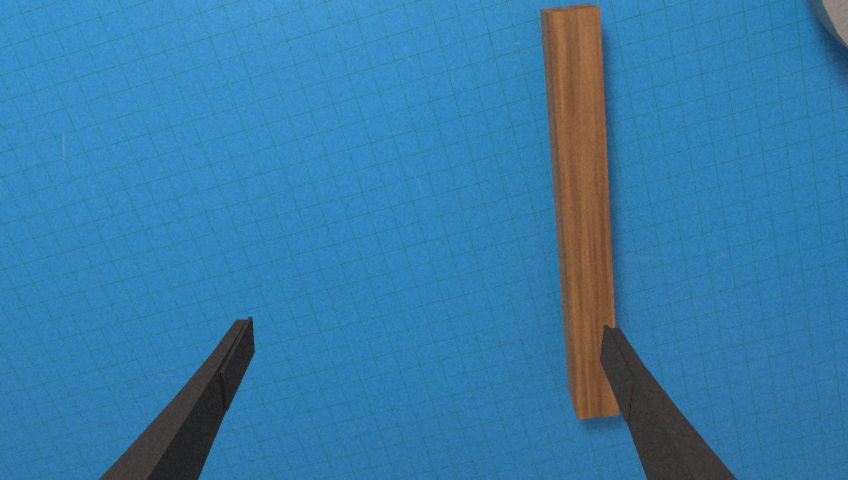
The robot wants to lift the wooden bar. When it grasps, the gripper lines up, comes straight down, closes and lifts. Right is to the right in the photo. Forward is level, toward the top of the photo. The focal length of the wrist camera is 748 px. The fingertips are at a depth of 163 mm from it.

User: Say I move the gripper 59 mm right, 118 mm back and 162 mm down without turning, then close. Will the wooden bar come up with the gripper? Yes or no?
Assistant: Yes
